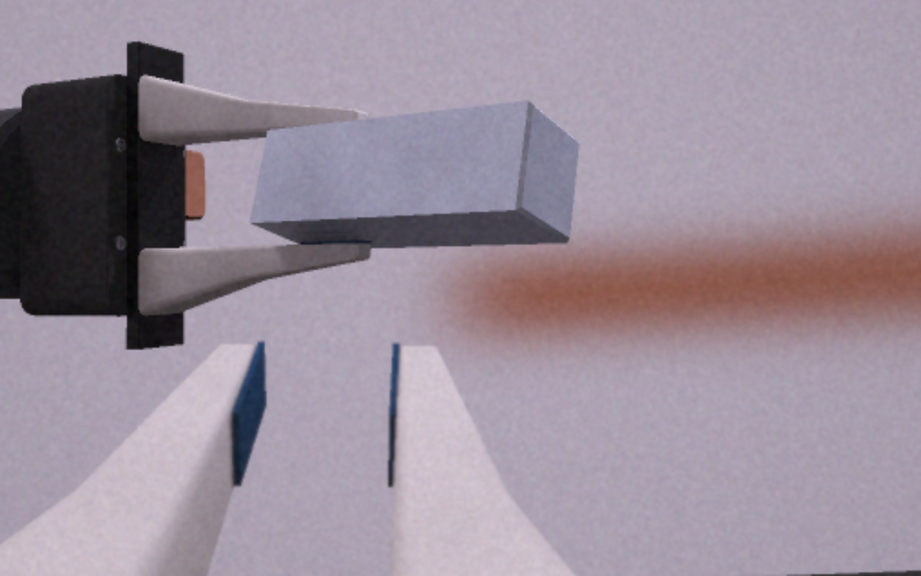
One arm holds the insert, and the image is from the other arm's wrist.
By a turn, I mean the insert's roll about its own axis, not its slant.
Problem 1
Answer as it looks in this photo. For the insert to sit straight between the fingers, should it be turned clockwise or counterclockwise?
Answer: counterclockwise
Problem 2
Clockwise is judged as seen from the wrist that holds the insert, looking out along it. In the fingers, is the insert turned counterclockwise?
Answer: yes
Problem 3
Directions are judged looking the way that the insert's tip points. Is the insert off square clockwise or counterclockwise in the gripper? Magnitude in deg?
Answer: 16 degrees counterclockwise
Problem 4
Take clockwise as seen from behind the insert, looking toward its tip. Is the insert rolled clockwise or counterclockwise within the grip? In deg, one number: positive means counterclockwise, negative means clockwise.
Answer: 16
